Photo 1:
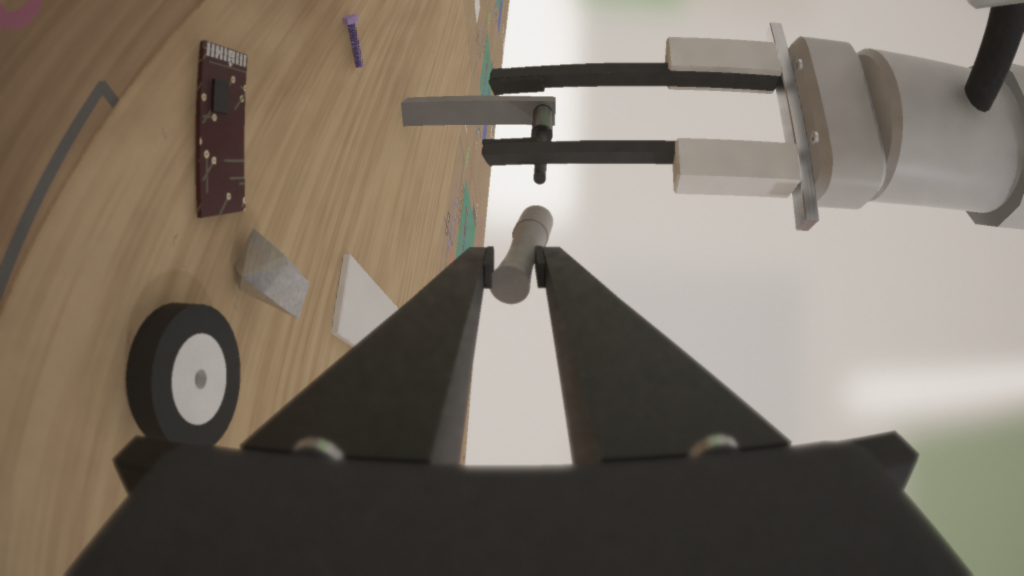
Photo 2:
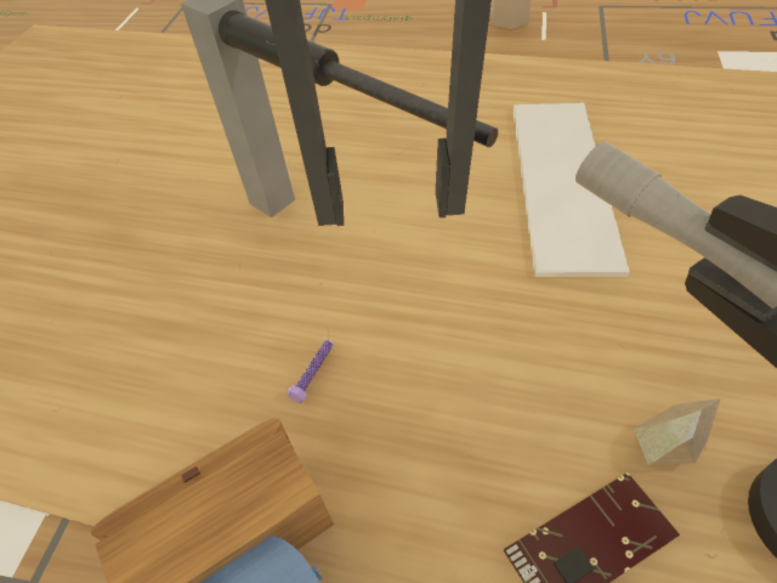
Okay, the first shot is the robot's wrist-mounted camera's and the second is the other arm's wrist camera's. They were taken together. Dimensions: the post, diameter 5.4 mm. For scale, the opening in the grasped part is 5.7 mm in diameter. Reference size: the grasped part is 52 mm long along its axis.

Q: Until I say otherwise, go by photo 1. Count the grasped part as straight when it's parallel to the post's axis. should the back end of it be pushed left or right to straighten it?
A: right

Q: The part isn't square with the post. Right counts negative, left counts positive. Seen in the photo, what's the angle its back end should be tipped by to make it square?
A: -7°

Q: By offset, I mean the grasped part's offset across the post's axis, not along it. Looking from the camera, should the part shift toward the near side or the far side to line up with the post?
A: Near side

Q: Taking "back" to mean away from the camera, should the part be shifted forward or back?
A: forward

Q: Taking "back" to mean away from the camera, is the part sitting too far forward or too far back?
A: too far back

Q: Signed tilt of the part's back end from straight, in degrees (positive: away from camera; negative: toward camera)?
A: -7°
